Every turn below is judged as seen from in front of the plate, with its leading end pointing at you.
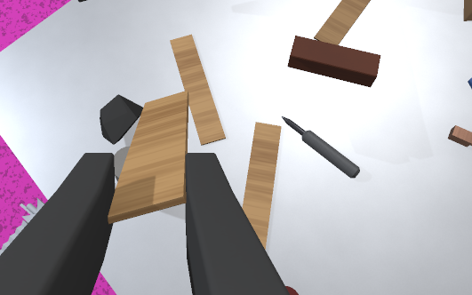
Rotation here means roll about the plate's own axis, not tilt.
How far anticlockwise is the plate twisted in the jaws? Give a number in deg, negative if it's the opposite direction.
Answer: -17.6

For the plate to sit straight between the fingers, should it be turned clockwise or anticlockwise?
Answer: anticlockwise
